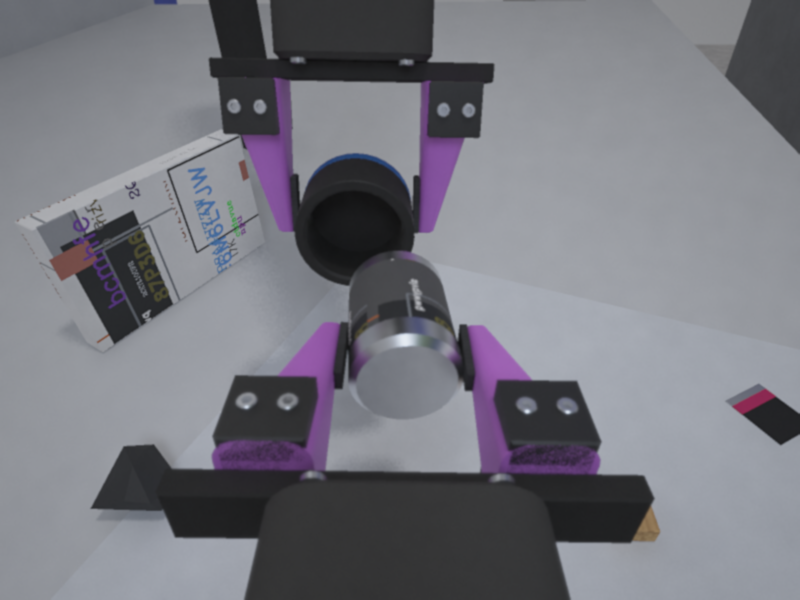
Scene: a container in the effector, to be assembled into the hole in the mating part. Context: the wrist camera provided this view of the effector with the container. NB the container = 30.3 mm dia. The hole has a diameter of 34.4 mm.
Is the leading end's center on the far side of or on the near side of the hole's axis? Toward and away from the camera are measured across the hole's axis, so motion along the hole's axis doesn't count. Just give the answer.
Far side
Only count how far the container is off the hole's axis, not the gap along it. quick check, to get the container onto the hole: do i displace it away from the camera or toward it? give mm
toward the camera, 7 mm
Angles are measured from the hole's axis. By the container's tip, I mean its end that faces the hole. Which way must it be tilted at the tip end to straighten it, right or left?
right
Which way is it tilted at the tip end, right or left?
left
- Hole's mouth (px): (354, 237)
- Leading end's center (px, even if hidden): (395, 288)
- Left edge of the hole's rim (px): (305, 236)
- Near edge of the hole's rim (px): (354, 191)
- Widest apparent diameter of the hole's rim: 98 px
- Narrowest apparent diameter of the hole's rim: 86 px
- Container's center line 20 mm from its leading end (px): (400, 326)
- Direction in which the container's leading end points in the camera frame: [-0.08, -0.58, 0.81]
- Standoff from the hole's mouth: 21 mm
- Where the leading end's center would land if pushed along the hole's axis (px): (394, 255)
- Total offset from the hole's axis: 16 mm
